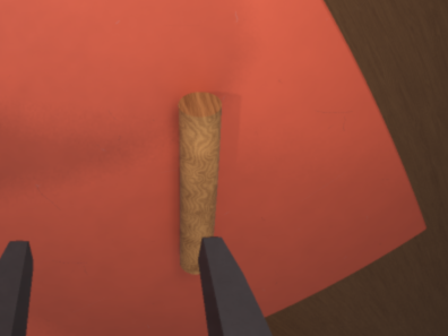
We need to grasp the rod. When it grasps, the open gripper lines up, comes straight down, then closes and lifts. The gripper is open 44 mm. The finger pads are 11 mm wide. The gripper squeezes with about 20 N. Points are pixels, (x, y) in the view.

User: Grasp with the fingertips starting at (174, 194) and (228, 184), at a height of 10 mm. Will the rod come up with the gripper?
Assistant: Yes.
